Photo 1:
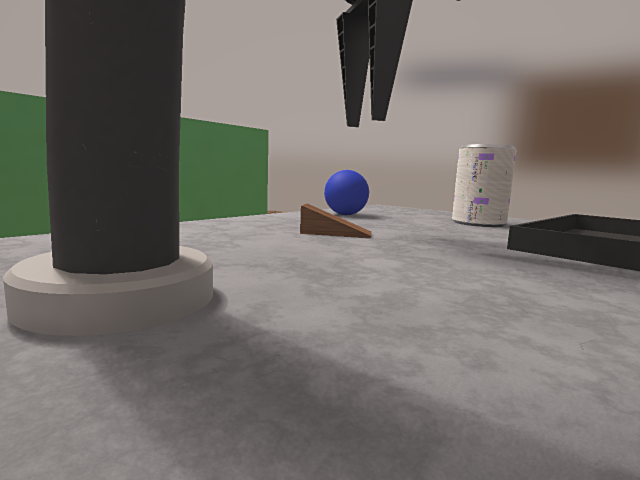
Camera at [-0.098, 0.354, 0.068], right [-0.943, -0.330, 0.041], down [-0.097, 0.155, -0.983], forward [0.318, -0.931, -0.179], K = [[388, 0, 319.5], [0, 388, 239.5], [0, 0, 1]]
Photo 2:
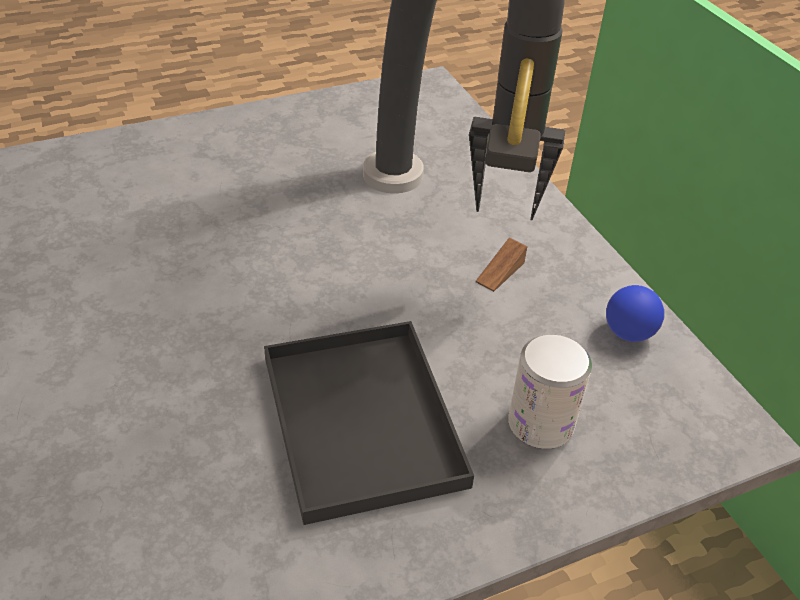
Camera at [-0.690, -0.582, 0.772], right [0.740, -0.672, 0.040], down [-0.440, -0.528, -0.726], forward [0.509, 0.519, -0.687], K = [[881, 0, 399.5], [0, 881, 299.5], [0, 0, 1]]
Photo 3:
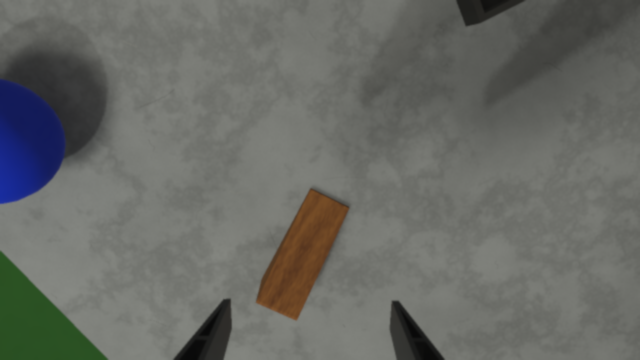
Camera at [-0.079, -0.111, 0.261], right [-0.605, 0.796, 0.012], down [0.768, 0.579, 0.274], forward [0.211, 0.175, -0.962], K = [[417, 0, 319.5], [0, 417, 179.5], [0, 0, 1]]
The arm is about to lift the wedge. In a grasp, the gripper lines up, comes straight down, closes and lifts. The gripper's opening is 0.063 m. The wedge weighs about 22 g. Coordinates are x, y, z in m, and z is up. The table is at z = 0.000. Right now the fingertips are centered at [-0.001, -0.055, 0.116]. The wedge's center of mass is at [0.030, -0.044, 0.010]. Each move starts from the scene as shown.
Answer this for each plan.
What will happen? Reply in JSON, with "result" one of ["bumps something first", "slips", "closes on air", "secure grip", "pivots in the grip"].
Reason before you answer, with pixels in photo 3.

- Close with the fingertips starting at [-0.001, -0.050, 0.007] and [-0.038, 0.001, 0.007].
Open fingertips: [317, 220] and [413, 221]
Their height above the table: 0.007 m
Way in: a finger hits the wedge at [313, 231].
Answer: {"result": "bumps something first"}

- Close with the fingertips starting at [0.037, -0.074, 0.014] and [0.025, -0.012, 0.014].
Open fingertips: [252, 247] and [339, 285]
Their height above the table: 0.014 m
Way in: clear.
The fingers overlap it by 0.009 m from their tips.
Width at the pads: 0.028 m
Once gripped, the pads press on it head-on.
Weight: about 22 g
Center of mass: [296, 262], 0.001 m horizontally from the middle of where it's gripped
The pads can hold that.
Answer: {"result": "secure grip"}

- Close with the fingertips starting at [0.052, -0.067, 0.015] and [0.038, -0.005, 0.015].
Open fingertips: [248, 270] and [335, 305]
Their height above the table: 0.015 m
Way in: clear.
The fingers overlap it by 0.014 m from their tips.
Width at the pads: 0.028 m
Once gripped, the pads press on it head-on.
Weight: about 22 g
Center of mass: [296, 262], 0.016 m horizontally from the middle of where it's gripped
The pads can hold that.
Answer: {"result": "secure grip"}

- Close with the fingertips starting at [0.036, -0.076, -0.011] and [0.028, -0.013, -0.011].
Open fingertips: [256, 229] and [334, 269]
Their height above the table: -0.011 m
Way in: a finger hits the table at [341, 270].
Answer: {"result": "bumps something first"}

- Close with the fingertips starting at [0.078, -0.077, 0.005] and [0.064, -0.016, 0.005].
Open fingertips: [216, 283] and [301, 316]
Their height above the table: 0.005 m
Way in: clear.
Between the pads: nothing. They close 0.004 m to the side of it.
Answer: {"result": "closes on air"}
